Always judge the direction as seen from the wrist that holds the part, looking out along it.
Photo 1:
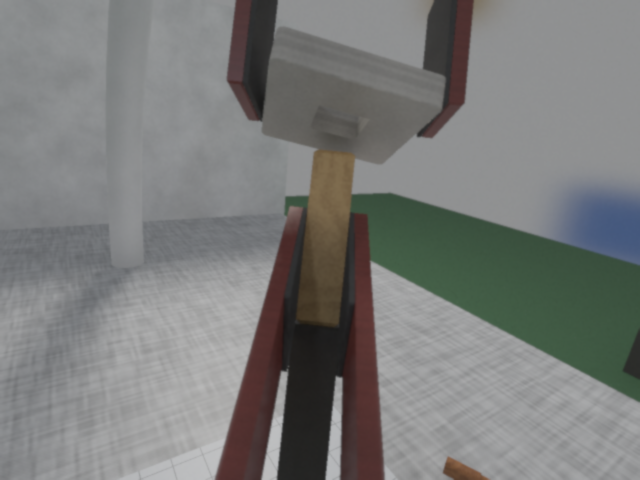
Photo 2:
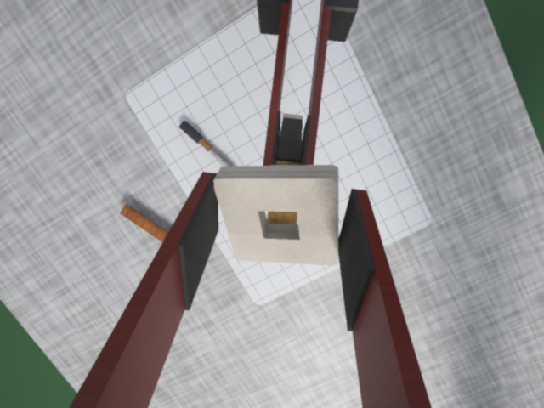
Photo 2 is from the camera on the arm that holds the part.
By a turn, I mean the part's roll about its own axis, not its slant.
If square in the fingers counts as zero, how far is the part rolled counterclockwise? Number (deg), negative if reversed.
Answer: 11
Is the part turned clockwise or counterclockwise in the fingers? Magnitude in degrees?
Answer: Counterclockwise, 11°
